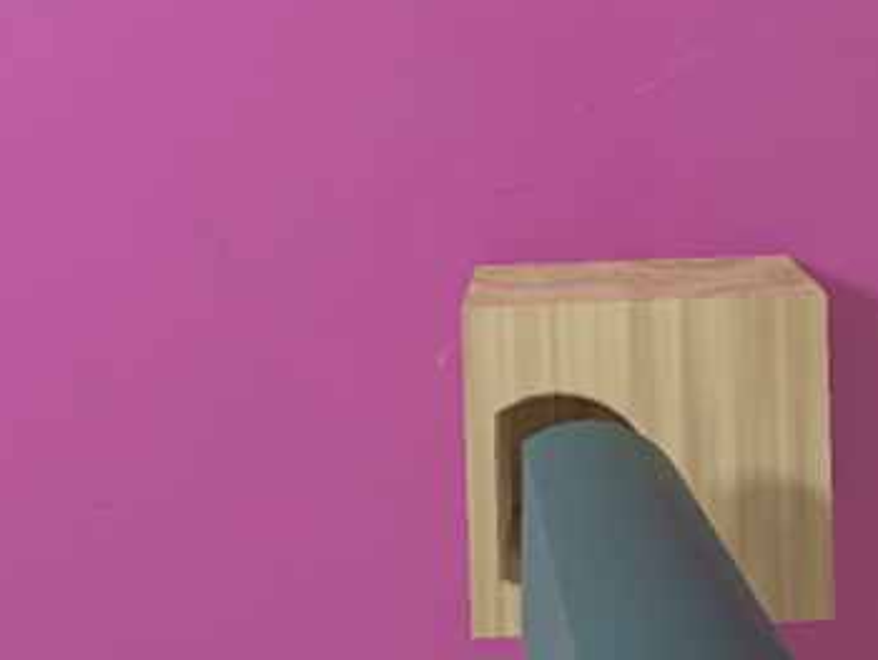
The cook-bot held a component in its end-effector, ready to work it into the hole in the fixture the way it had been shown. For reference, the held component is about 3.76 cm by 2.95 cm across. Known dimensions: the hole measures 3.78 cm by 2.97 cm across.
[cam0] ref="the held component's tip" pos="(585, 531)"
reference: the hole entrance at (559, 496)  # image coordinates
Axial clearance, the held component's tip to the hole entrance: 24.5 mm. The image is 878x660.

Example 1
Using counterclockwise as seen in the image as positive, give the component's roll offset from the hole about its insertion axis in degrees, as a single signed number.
-3
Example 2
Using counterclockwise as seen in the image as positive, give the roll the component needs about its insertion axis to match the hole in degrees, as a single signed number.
3
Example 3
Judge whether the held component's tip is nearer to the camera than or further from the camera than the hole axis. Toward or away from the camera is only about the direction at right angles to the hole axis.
Nearer
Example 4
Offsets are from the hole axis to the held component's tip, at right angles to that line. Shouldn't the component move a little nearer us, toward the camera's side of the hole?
No
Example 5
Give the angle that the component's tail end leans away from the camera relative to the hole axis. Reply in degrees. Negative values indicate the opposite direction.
-1
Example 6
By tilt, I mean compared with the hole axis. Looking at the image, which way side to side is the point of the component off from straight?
Left
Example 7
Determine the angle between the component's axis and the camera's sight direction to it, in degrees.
20°
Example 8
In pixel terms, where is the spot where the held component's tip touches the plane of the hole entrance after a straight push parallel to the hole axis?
(582, 484)
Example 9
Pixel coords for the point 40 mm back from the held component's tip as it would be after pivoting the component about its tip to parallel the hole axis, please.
(590, 633)
